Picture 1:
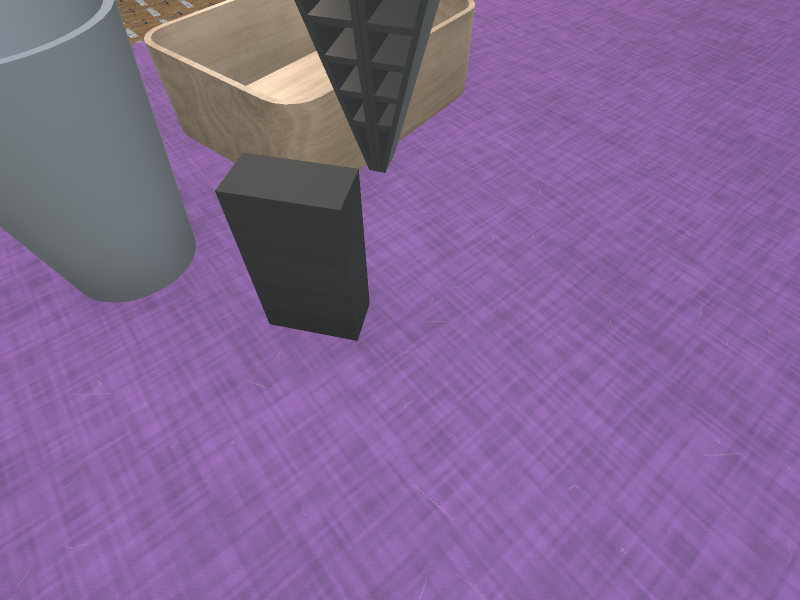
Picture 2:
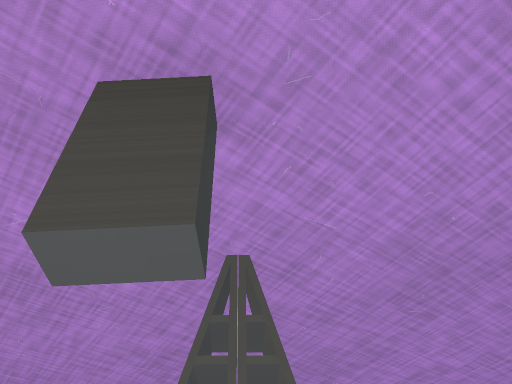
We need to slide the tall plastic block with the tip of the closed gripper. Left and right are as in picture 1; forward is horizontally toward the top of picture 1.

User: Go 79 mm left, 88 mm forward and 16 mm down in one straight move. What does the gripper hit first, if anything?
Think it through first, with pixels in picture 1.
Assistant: Path of the gripper's tip: (382, 161) to (219, 76)
Height above the table: 86 mm to 70 mm
Nothing is in the way.
Answer: Nothing
